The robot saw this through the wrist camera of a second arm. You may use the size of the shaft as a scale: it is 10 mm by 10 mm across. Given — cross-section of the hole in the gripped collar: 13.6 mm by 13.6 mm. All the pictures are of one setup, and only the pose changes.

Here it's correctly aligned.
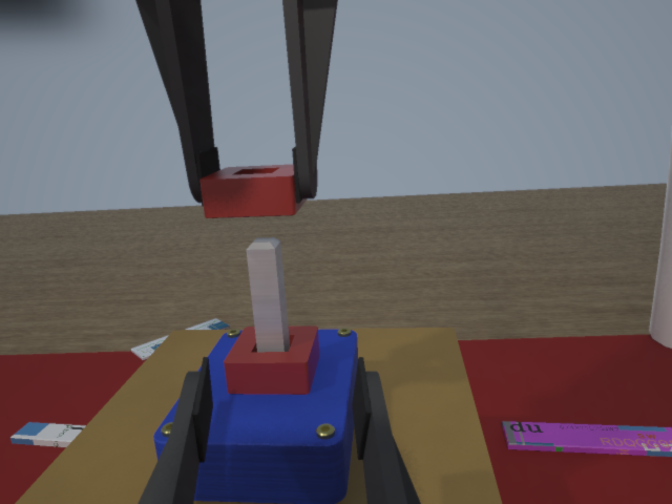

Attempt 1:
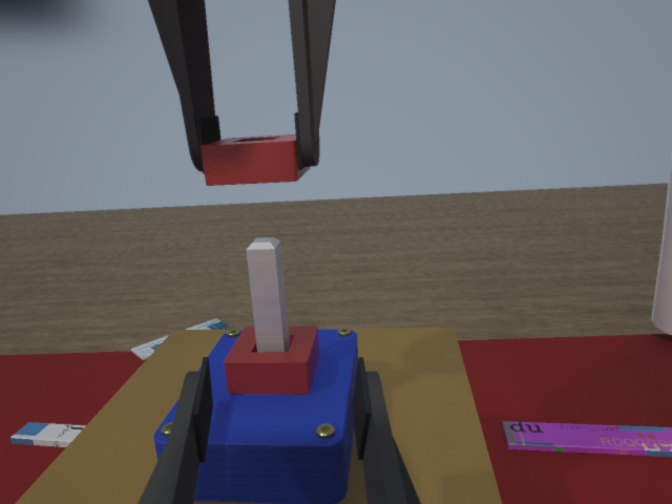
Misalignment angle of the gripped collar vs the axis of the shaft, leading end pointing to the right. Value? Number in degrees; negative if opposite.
0.4

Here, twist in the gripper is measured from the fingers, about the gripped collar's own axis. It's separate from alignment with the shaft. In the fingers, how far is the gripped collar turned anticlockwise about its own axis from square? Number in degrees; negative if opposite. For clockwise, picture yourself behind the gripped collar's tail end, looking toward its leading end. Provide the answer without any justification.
0.0

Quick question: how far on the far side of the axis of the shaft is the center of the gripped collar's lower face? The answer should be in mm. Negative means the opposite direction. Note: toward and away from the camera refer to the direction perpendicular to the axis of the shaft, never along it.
1
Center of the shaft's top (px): [263, 240]
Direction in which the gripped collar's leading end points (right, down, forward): [0.06, 0.96, 0.29]

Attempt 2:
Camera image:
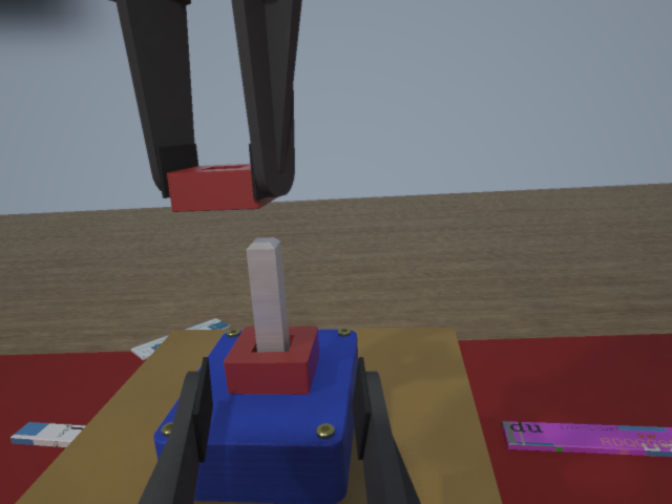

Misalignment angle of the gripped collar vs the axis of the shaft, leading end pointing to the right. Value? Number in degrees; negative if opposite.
-0.6

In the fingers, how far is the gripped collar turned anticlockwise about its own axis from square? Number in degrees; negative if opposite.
18.4

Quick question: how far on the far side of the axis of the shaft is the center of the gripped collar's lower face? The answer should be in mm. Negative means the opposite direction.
4
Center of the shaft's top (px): [263, 240]
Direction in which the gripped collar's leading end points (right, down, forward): [0.05, 0.97, 0.24]

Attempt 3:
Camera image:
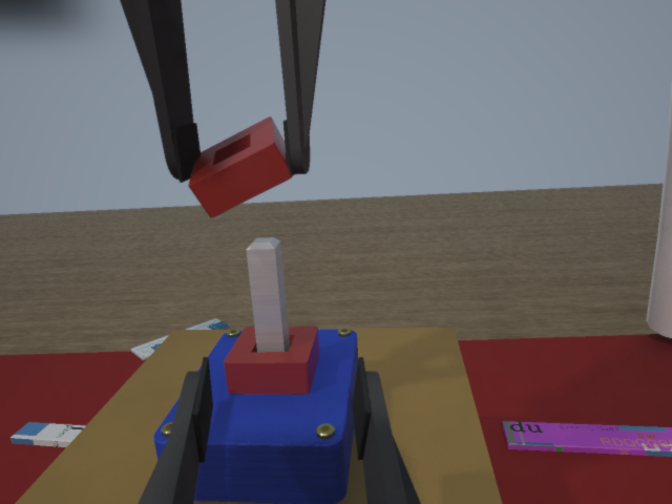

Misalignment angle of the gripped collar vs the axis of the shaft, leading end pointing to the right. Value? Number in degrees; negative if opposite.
24.4

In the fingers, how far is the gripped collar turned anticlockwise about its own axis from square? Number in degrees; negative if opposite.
13.4

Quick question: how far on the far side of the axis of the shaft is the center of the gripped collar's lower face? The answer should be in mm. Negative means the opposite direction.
-1
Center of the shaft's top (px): [263, 240]
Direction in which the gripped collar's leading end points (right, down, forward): [0.42, 0.75, 0.51]

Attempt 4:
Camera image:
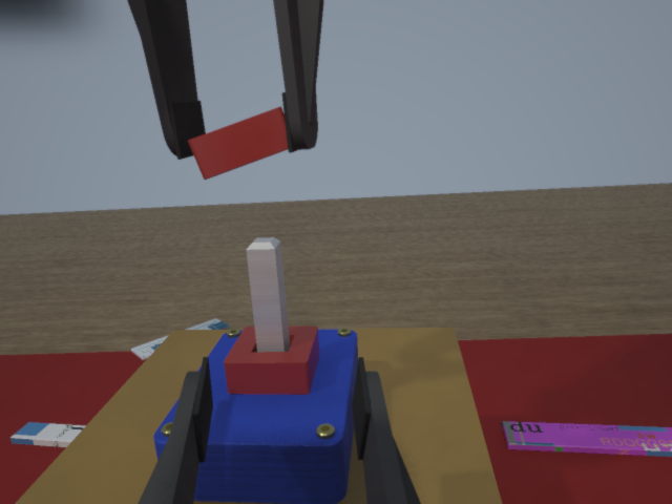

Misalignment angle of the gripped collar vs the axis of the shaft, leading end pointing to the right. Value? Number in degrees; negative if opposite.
15.9

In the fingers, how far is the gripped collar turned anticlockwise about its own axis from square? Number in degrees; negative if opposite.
19.9

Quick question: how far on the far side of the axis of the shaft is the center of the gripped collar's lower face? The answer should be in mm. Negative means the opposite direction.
-3
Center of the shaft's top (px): [263, 240]
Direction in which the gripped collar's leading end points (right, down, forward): [0.33, 0.91, 0.25]

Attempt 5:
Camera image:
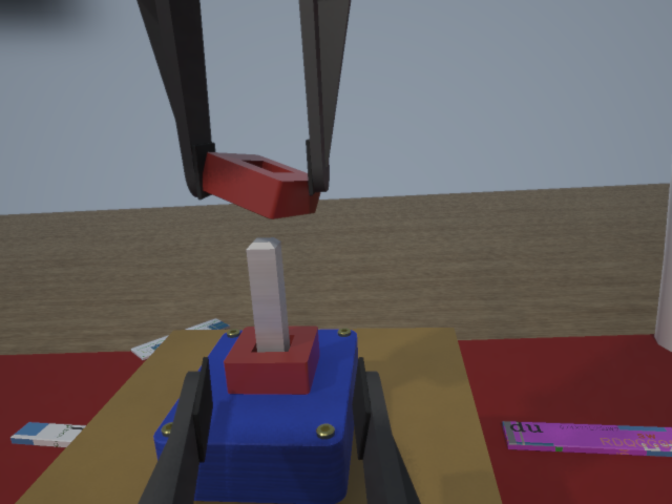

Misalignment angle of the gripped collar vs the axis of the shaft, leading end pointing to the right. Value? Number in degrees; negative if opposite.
-19.1

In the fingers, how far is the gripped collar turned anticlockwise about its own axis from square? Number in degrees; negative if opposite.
-21.0

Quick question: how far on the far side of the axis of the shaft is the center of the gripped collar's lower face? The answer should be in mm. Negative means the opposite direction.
0
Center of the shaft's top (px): [263, 240]
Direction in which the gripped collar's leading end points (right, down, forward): [-0.28, 0.92, 0.28]

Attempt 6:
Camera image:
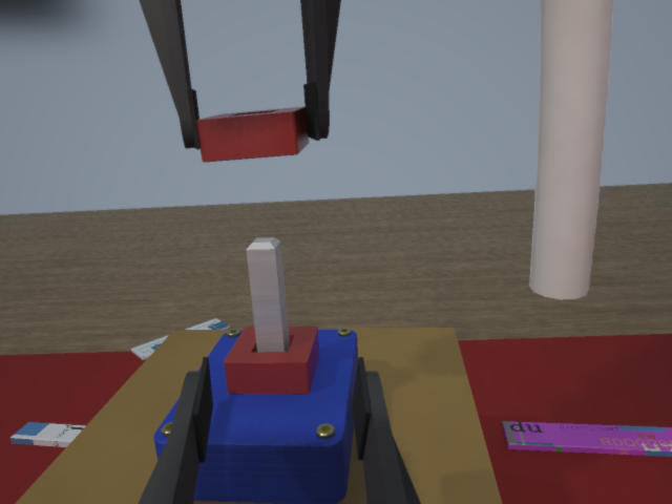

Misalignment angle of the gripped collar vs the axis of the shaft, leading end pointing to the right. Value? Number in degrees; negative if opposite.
2.1

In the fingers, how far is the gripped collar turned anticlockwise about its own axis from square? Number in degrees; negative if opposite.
-15.4

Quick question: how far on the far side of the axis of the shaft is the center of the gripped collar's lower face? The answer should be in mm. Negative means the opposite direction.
-4
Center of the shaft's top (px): [263, 240]
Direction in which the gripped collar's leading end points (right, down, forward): [0.09, 0.95, 0.31]

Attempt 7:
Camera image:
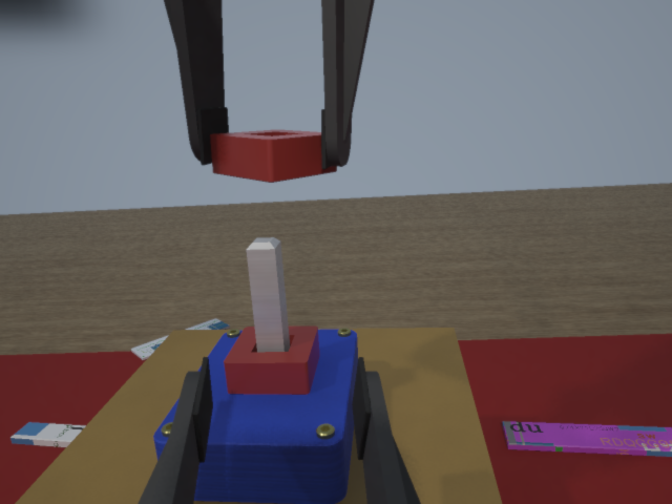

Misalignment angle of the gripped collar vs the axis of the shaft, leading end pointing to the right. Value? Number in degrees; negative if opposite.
-2.9

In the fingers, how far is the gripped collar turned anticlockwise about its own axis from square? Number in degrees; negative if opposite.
-27.5

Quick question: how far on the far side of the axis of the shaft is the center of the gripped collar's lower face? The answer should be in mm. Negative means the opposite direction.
-4
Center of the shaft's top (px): [263, 240]
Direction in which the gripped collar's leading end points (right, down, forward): [0.00, 0.96, 0.29]
